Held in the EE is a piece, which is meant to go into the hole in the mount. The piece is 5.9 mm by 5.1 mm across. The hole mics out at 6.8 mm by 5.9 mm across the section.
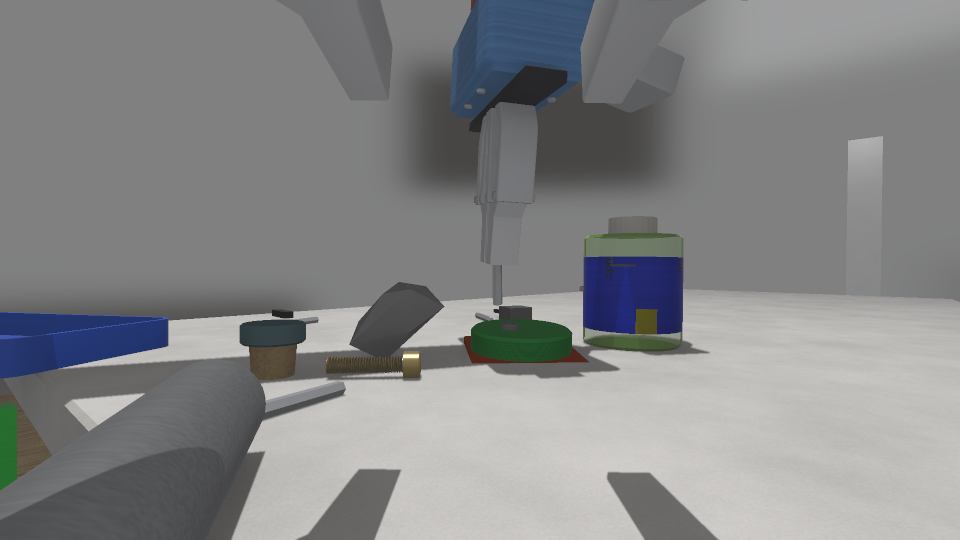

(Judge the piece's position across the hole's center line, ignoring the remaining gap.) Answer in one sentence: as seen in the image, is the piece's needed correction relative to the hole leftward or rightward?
Its needed correction is rightward.
